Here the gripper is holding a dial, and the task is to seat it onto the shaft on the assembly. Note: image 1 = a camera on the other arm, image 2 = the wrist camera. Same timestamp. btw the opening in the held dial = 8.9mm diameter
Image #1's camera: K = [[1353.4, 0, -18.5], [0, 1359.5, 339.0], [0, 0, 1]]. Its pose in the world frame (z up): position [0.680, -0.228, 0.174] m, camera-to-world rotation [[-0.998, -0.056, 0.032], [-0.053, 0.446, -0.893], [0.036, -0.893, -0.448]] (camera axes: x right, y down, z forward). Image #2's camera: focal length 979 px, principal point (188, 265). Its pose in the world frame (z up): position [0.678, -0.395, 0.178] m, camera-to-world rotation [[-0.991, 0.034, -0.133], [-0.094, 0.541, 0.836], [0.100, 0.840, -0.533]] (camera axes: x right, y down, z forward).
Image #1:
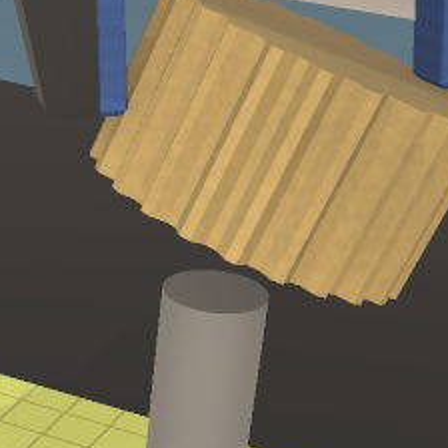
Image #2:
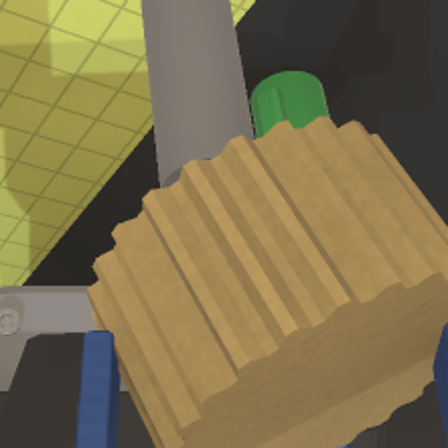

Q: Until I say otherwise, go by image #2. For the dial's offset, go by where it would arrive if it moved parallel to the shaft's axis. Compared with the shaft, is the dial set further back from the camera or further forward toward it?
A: Further forward

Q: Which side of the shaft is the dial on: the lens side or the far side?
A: the lens side

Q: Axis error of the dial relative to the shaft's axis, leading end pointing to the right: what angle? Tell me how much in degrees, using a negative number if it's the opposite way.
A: -20

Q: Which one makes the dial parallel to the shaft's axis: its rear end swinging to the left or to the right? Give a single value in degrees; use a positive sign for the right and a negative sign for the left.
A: -20
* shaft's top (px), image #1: (215, 291)
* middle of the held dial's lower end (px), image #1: (243, 217)
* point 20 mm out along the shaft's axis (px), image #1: (245, 47)
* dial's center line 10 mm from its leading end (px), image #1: (301, 103)
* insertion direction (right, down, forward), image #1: [-0.04, 0.89, 0.45]
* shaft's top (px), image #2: (211, 189)
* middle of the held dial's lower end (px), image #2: (242, 241)
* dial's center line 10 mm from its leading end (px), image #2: (303, 340)
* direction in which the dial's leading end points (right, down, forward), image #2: [-0.43, -0.76, 0.49]
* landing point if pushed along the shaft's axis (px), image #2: (233, 180)
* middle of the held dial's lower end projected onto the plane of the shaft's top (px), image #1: (234, 286)

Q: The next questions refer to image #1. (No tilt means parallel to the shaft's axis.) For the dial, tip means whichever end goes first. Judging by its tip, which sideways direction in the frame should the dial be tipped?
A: Right

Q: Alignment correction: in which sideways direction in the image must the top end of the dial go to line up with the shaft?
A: Left
